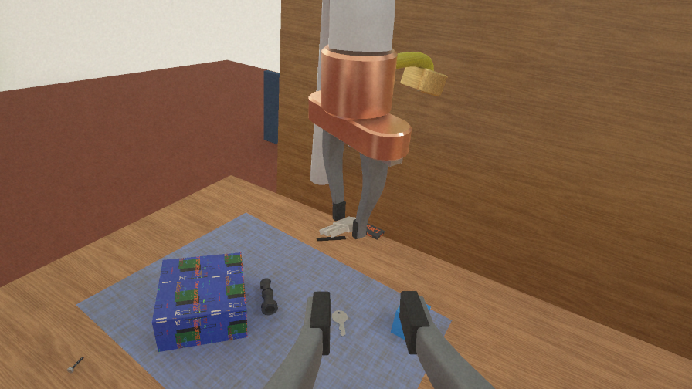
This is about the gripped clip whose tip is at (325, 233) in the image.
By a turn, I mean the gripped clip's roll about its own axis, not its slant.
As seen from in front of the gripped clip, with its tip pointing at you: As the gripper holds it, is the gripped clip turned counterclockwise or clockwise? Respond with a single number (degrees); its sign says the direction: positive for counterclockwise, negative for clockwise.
27
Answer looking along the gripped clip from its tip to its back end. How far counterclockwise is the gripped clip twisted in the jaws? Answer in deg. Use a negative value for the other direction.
27
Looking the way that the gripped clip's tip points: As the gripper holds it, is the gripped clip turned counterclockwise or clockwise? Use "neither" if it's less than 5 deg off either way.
clockwise
